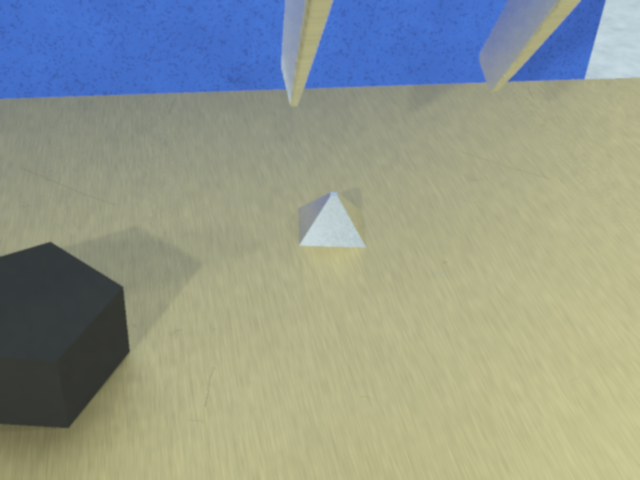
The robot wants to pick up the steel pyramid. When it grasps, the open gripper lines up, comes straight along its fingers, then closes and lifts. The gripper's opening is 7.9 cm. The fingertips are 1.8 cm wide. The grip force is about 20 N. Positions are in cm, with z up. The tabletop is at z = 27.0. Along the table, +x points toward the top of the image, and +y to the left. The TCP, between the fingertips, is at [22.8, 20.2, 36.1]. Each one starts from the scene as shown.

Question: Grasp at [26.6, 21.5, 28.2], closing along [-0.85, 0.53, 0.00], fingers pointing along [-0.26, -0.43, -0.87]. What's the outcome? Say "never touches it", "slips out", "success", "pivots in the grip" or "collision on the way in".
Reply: slips out

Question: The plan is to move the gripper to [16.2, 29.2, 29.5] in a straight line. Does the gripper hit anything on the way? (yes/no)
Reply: yes

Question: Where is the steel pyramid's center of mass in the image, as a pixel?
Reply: [331, 218]
